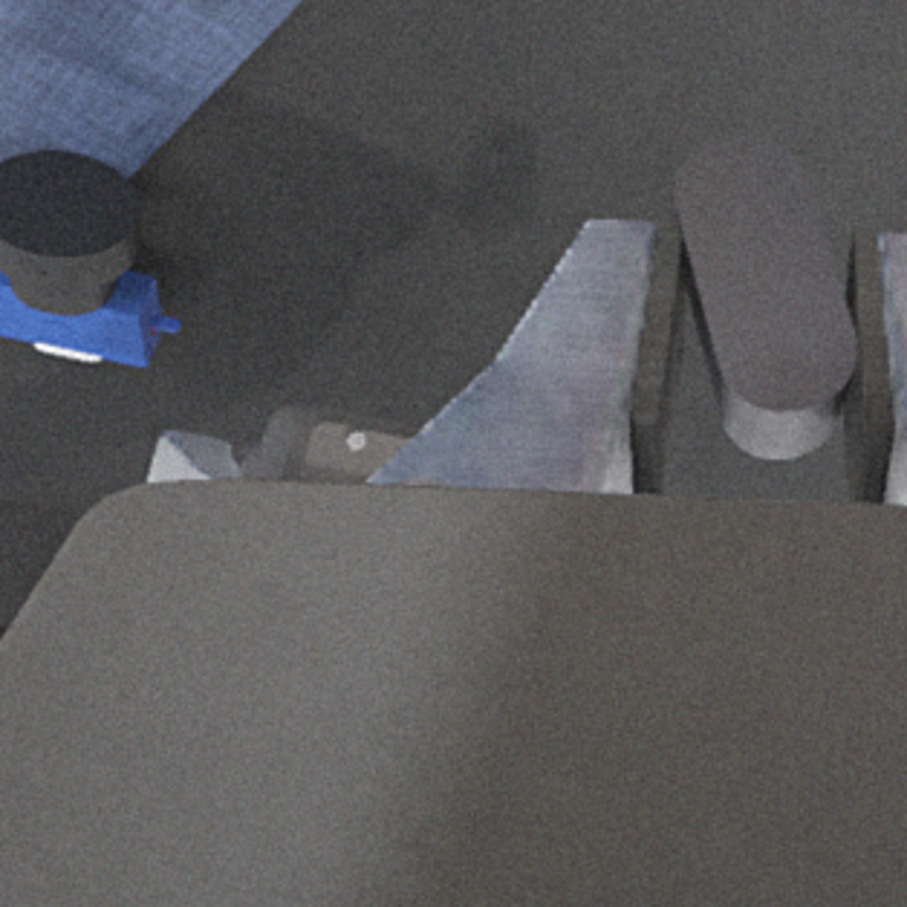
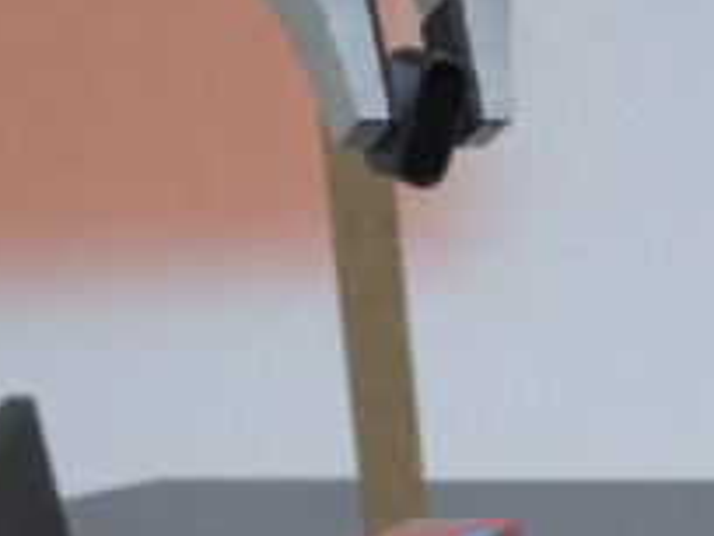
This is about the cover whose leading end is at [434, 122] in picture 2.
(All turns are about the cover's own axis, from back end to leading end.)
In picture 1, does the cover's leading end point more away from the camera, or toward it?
away
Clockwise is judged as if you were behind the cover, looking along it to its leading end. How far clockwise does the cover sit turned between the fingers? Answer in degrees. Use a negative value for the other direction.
-17
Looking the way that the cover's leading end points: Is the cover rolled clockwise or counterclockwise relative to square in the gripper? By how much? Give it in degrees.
17° counterclockwise
